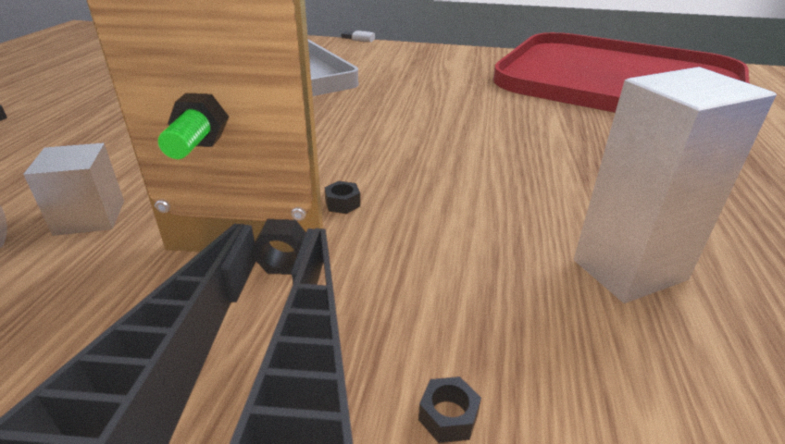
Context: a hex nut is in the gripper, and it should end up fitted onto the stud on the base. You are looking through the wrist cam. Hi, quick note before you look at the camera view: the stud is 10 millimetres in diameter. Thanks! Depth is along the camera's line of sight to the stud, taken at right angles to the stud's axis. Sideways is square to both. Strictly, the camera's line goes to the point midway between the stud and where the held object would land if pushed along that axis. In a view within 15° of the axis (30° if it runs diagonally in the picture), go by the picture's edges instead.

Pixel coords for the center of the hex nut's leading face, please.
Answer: [284, 238]
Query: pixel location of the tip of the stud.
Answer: [172, 145]
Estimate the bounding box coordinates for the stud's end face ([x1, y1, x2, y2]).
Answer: [157, 131, 188, 159]
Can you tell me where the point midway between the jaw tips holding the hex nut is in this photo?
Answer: [282, 243]
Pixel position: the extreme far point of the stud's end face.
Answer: [167, 156]
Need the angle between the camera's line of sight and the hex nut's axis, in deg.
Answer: 39
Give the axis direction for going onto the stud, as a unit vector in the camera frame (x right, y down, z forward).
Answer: [0.08, -0.57, 0.82]
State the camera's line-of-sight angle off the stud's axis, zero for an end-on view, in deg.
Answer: 38
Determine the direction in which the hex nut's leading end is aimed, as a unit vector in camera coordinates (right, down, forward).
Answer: [0.04, -0.56, 0.82]
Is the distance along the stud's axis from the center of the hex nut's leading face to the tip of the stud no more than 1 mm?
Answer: no
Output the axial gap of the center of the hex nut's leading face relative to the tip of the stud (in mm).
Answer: 6.6
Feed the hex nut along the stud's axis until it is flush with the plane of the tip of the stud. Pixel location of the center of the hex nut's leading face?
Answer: [289, 227]
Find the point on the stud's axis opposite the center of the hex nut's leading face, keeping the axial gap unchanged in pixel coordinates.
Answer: [163, 155]
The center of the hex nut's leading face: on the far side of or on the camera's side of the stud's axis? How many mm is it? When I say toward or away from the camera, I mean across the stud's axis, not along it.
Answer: 3.1 mm to the far side
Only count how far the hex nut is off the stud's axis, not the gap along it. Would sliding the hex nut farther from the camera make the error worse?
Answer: Yes
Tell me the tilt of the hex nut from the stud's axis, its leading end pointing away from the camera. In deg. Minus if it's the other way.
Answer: +2
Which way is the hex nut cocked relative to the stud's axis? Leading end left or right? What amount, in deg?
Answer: 2° left
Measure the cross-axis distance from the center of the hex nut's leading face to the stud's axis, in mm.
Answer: 44.2
